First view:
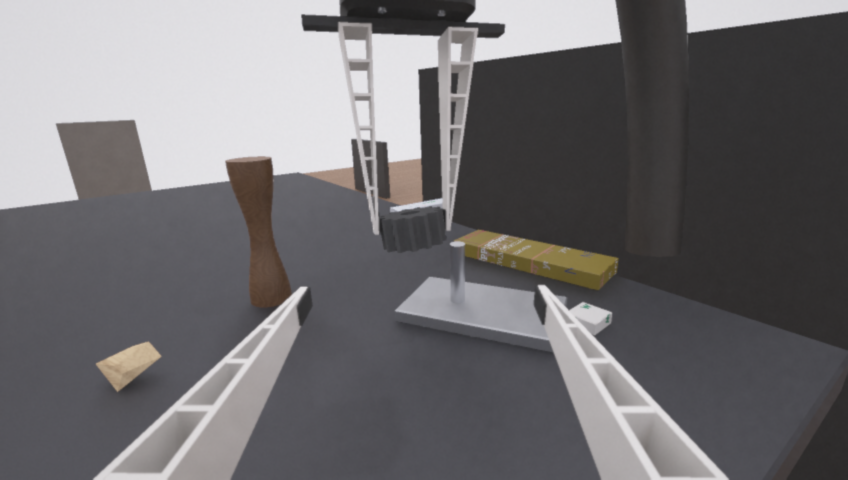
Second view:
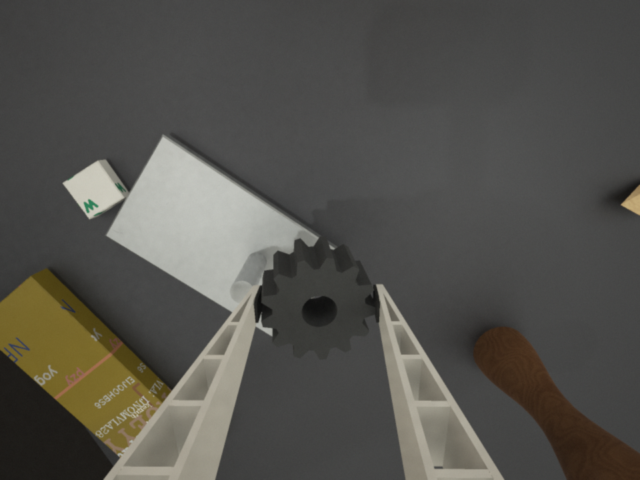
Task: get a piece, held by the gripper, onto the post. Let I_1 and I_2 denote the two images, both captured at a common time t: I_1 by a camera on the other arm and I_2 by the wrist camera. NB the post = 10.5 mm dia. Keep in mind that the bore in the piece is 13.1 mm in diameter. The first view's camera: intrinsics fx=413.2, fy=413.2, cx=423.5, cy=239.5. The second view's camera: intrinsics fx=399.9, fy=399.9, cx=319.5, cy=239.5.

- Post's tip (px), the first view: (457, 243)
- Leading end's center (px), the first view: (415, 243)
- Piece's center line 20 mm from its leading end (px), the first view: (410, 214)
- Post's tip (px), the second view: (242, 292)
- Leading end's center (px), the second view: (313, 284)
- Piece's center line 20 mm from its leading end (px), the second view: (319, 309)
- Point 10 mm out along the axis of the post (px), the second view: (237, 301)
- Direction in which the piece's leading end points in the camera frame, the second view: [-0.11, -0.36, 0.93]
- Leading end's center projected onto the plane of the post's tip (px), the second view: (314, 280)
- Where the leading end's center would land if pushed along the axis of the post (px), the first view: (415, 250)
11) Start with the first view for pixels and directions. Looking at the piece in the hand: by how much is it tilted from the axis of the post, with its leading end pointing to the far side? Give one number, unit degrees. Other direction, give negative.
-6
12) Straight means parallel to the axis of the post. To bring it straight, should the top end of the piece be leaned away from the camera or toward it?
Lean it 6 degrees toward the camera.
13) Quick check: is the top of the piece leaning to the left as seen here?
Yes.
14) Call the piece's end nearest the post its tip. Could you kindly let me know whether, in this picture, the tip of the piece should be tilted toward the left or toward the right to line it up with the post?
The tip should be tilted toward the left.
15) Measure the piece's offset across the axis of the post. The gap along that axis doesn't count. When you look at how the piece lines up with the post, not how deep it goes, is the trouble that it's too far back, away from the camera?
No
